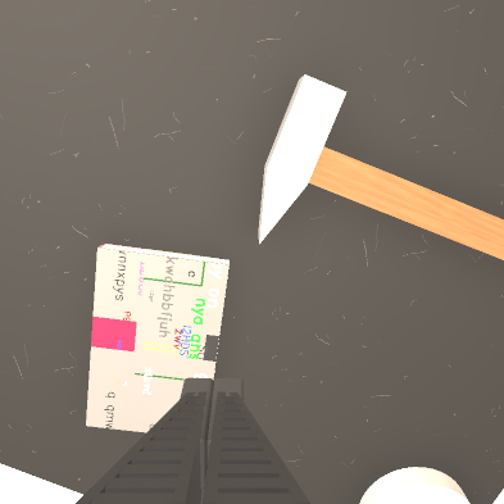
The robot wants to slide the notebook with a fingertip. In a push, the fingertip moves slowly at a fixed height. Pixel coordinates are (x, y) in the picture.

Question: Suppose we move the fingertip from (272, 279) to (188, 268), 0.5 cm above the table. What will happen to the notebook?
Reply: It slides, and turns counterclockwise by about 20° (seen from above).

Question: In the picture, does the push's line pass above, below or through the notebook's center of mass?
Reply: Above it

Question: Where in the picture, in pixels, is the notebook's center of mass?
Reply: (156, 344)

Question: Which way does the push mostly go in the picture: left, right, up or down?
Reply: left
